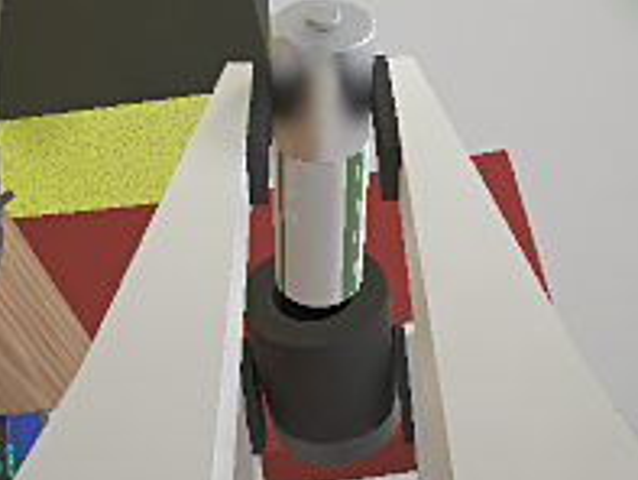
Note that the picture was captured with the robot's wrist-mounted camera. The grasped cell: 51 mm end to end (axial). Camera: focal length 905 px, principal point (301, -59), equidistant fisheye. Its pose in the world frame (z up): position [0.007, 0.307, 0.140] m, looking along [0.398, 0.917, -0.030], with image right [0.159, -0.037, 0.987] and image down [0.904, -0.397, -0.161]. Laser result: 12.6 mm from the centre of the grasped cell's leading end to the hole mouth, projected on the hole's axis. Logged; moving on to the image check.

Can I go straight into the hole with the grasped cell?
Not yet. Tilt the grasped cell's back end 7 degrees left and 3 degrees farther from the camera, pivoting on its tip. Move the grasped cell 1.3 mm left and 9.0 mm farther from the camera. Then push it straight in.
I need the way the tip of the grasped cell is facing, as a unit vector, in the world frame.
[0.99, 0.04, -0.16]
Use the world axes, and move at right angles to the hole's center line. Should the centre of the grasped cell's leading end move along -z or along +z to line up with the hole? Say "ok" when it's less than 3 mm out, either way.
ok
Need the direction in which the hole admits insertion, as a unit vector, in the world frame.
[1.00, 0.00, -0.03]
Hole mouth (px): (313, 291)
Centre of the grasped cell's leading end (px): (318, 276)
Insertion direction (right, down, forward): [0.13, 0.91, 0.40]
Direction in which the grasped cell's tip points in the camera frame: [0.00, 0.90, 0.44]
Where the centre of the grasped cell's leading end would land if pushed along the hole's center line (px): (327, 325)
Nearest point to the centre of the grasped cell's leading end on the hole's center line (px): (304, 242)
